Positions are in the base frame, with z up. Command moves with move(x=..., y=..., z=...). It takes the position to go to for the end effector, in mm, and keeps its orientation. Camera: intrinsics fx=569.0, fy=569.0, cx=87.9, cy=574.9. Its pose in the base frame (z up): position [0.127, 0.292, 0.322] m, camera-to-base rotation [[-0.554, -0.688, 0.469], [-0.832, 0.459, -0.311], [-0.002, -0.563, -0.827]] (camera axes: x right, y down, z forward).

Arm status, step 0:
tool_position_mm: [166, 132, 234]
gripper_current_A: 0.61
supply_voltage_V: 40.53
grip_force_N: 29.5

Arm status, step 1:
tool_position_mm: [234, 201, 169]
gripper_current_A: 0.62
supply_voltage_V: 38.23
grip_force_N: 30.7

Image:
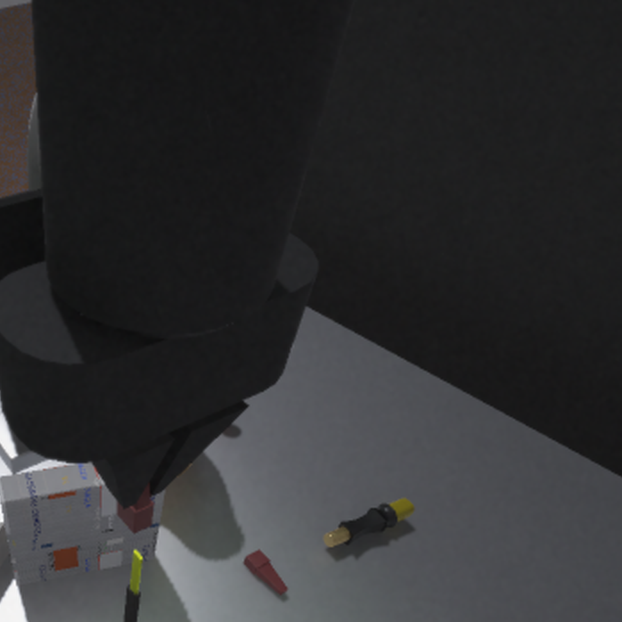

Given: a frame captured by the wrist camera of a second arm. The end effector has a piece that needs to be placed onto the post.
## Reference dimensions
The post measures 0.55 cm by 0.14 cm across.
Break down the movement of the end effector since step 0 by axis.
[68, 69, -65]

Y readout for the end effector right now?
201
